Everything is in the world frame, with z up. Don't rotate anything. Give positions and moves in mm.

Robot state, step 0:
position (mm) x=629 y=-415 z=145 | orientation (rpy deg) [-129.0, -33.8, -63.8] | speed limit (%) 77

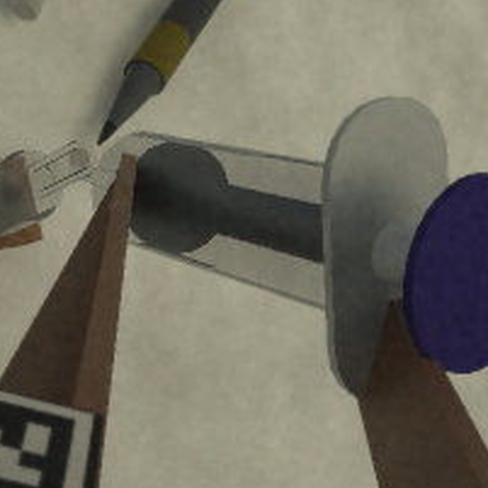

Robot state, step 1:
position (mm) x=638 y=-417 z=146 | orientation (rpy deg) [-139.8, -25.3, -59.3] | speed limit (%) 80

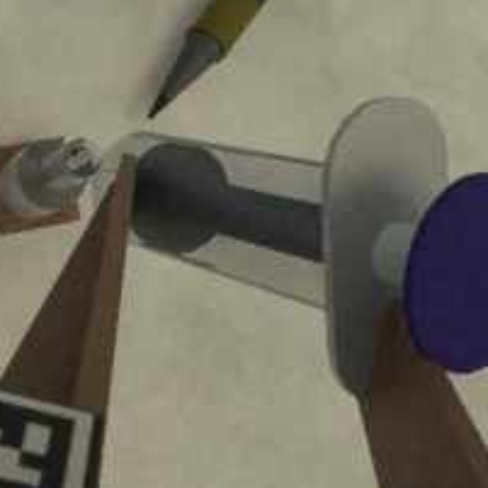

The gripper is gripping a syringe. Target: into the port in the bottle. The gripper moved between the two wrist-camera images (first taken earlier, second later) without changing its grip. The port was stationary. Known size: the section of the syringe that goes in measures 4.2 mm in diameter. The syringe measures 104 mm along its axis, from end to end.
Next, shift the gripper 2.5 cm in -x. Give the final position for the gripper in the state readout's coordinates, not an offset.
x=613 y=-417 z=146
